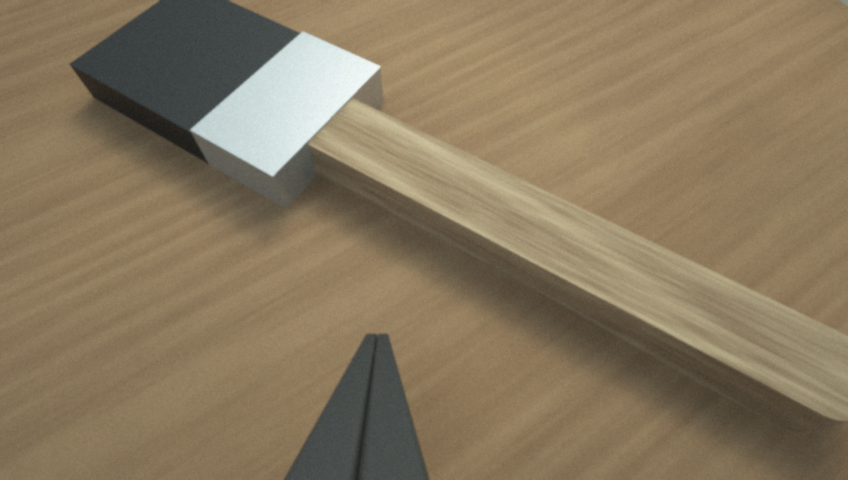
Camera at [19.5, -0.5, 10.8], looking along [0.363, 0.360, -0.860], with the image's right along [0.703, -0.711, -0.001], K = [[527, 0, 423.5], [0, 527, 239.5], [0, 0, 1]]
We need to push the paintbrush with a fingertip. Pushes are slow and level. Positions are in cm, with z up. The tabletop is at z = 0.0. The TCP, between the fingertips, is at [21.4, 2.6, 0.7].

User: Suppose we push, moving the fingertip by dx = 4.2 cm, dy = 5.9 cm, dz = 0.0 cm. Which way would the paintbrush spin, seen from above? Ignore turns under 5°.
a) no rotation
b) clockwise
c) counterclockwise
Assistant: a

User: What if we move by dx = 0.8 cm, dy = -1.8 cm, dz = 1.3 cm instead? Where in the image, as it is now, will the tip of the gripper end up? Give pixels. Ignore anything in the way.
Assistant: [479, 361]
